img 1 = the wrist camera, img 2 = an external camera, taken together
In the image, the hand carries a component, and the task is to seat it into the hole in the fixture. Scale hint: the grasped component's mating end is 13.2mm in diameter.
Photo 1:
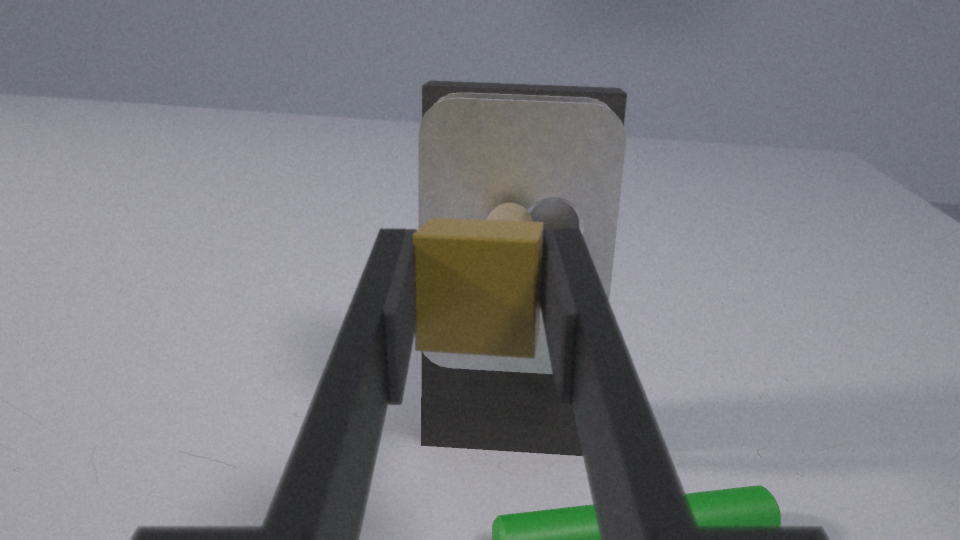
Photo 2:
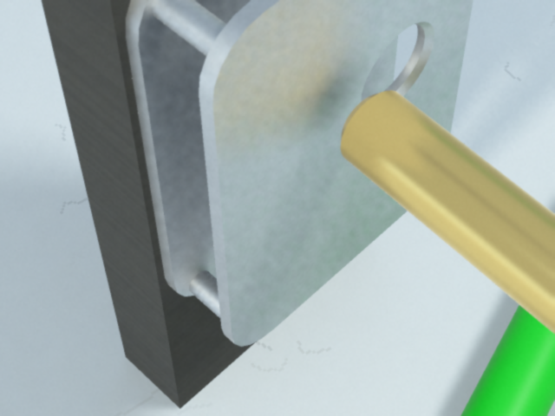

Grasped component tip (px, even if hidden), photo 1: (510, 224)
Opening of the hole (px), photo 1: (552, 226)
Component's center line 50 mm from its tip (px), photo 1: (487, 271)
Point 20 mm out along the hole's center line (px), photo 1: (555, 248)
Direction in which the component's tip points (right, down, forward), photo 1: [0.15, -0.27, 0.95]
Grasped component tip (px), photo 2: (364, 120)
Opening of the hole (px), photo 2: (398, 69)
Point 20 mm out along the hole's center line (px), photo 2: (494, 137)
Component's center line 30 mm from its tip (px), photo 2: (505, 233)
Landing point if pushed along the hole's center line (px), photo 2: (346, 106)
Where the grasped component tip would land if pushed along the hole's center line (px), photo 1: (510, 220)

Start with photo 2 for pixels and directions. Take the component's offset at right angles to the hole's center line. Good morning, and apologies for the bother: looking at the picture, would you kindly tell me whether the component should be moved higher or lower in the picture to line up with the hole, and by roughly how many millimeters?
Higher, by 9.6 mm

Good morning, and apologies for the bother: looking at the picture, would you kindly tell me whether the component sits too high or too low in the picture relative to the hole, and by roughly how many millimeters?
Too low, by 9.6 mm

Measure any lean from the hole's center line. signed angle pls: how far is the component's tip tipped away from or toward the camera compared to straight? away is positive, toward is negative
+6°

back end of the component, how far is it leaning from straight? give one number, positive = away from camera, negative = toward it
-6°

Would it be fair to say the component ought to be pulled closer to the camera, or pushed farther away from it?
pushed

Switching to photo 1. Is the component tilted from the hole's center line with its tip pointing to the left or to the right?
Right

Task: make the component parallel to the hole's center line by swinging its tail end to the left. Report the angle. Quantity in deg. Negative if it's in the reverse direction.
-5
